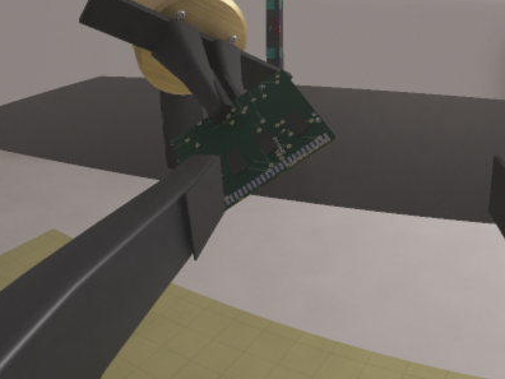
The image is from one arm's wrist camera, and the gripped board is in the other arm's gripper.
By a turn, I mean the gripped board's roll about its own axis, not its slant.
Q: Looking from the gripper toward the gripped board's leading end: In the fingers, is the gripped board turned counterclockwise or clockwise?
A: Counterclockwise

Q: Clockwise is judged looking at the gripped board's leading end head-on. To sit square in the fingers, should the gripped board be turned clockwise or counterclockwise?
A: Counterclockwise
